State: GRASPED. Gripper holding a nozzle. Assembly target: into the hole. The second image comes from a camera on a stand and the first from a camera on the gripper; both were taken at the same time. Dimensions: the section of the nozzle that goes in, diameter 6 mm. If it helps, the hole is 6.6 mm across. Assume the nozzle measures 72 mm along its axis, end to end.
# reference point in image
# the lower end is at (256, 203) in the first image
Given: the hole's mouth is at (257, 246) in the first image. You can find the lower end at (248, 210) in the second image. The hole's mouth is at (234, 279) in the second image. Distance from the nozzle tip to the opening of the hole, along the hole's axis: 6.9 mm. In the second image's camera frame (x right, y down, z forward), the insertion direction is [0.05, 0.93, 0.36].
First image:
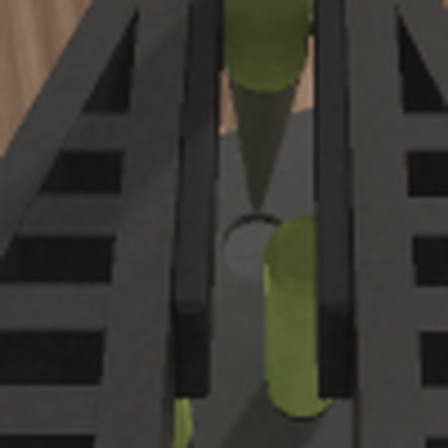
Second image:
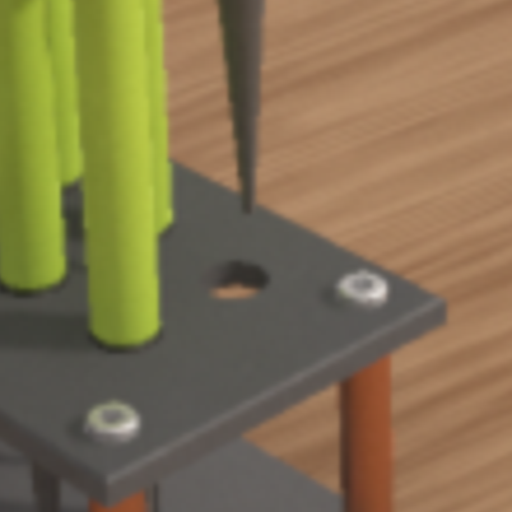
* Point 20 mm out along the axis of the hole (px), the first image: (255, 172)
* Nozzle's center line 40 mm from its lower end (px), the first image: (267, 23)
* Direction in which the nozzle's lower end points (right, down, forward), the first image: [-0.03, 0.40, 0.92]
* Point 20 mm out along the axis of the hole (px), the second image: (226, 90)
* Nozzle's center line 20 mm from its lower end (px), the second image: (241, 21)
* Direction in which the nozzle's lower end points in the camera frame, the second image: [0.05, 0.92, 0.39]
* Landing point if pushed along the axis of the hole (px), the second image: (251, 274)
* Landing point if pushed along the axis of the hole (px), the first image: (257, 227)
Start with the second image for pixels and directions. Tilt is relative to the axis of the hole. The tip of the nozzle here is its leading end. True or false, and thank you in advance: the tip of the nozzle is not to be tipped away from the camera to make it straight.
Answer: True
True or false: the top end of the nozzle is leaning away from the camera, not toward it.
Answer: False
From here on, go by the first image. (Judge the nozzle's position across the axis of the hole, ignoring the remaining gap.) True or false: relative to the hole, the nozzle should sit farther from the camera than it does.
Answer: False
